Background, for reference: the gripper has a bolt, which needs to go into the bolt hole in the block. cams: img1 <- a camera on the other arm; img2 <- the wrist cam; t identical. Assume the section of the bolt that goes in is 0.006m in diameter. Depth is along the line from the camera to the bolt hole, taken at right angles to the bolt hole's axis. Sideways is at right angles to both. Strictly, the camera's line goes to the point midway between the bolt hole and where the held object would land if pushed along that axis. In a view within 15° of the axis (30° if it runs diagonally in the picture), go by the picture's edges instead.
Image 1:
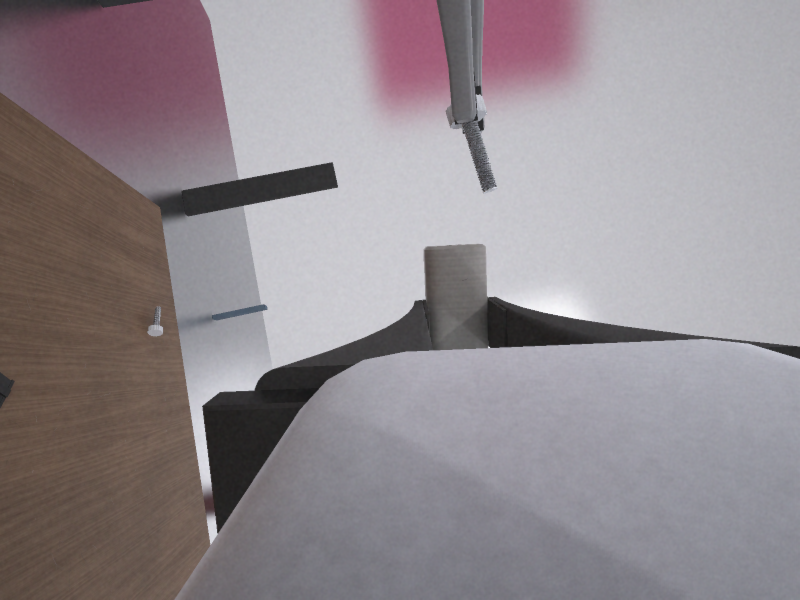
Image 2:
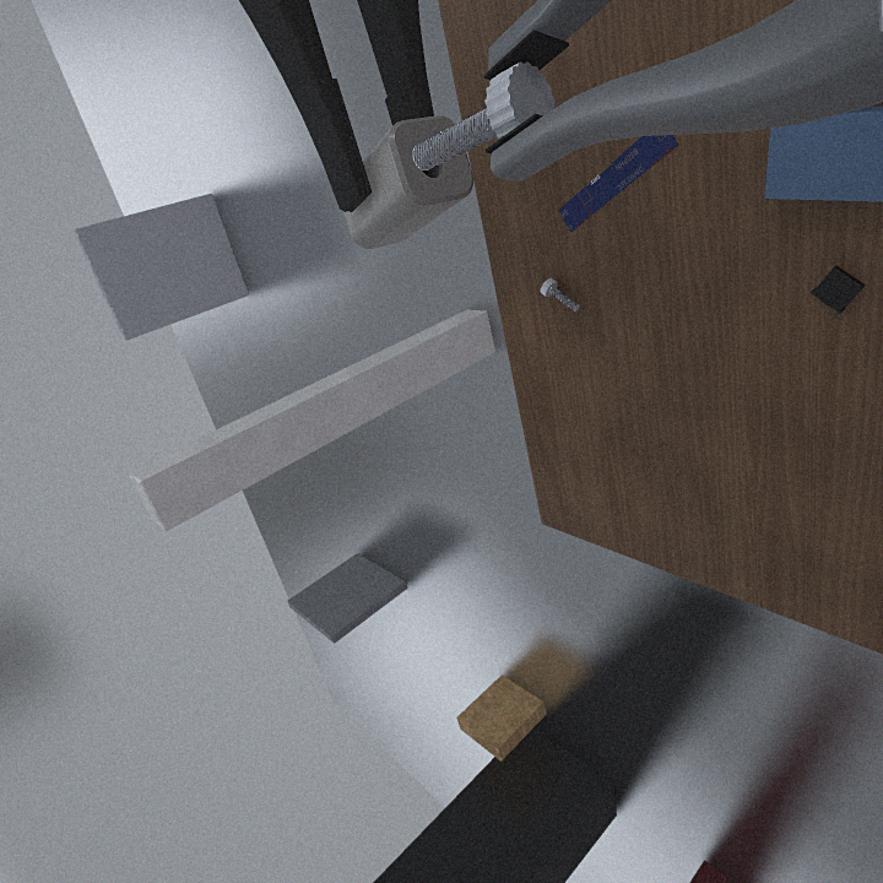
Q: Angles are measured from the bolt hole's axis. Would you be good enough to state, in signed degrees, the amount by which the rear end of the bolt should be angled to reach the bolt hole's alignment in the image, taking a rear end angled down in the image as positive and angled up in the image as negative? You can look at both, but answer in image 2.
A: -11°
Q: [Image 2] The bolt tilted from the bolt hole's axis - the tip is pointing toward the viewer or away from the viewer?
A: toward
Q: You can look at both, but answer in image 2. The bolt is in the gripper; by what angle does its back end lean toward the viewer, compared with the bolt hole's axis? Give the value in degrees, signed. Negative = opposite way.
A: -11
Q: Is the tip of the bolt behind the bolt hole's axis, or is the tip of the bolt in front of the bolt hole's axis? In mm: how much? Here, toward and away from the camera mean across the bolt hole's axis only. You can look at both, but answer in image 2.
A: in front, 13.9 mm
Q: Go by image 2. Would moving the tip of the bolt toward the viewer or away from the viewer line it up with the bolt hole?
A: away
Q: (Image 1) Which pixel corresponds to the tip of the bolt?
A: (490,190)
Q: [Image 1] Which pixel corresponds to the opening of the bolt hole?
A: (456,244)
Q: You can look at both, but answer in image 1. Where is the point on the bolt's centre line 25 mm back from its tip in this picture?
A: (470,126)
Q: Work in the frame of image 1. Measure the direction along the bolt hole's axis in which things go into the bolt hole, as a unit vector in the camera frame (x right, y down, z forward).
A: [0.05, 0.99, 0.13]
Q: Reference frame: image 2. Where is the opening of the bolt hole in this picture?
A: (431,165)
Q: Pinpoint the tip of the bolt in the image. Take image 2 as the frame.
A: (421,158)
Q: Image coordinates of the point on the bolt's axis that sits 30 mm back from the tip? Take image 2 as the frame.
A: (519,108)
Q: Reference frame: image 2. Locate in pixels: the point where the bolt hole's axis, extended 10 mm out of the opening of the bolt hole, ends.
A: (448,150)
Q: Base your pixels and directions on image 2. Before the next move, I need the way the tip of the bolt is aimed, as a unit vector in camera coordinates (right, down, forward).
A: [-0.67, 0.00, 0.74]
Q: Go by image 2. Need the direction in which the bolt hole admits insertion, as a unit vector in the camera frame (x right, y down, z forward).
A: [-0.45, 0.00, 0.90]
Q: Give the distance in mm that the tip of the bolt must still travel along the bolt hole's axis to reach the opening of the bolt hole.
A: 19.5 mm
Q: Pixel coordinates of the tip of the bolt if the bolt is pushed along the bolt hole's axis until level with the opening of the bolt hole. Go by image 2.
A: (390,187)
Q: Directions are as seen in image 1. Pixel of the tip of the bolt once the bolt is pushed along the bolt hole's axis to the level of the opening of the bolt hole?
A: (491,243)
